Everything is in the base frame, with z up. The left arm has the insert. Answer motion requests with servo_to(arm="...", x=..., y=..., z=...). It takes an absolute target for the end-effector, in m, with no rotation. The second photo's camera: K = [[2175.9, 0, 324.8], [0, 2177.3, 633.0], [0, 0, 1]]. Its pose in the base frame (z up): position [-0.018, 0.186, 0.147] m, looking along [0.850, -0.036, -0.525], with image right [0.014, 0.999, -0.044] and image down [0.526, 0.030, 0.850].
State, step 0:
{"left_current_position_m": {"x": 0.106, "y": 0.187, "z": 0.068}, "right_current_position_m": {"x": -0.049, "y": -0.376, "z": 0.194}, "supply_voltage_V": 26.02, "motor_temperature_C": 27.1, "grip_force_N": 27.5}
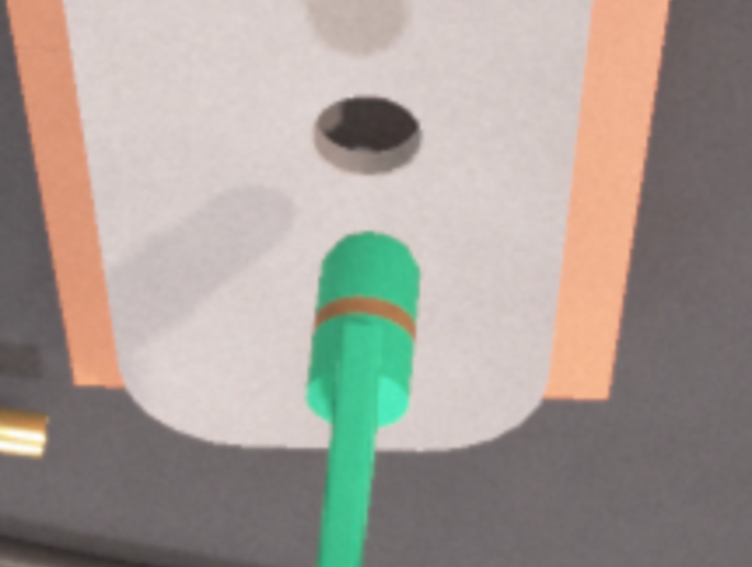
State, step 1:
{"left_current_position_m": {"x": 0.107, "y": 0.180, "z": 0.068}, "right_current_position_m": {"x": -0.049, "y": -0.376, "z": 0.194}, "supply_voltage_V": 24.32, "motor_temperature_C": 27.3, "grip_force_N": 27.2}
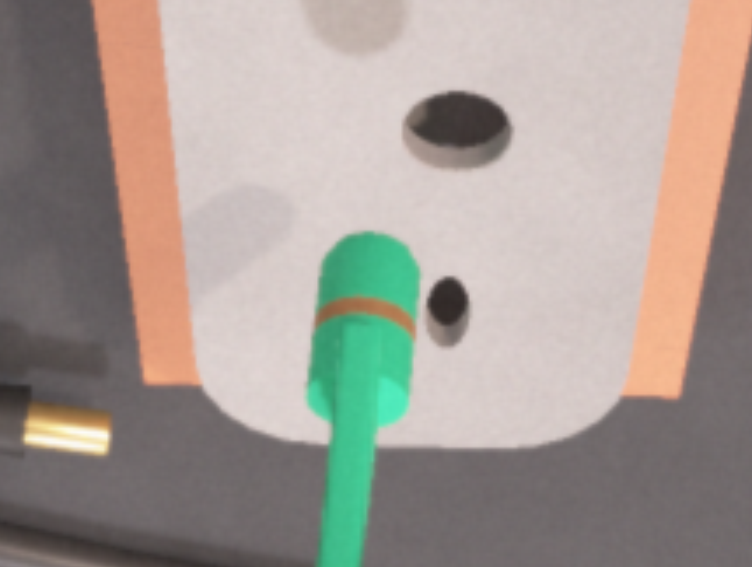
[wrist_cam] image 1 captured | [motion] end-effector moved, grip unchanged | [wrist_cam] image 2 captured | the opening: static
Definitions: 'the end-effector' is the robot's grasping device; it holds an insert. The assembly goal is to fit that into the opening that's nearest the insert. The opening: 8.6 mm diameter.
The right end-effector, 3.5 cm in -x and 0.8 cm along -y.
servo_to(arm="right", x=-0.084, y=-0.384, z=0.194)
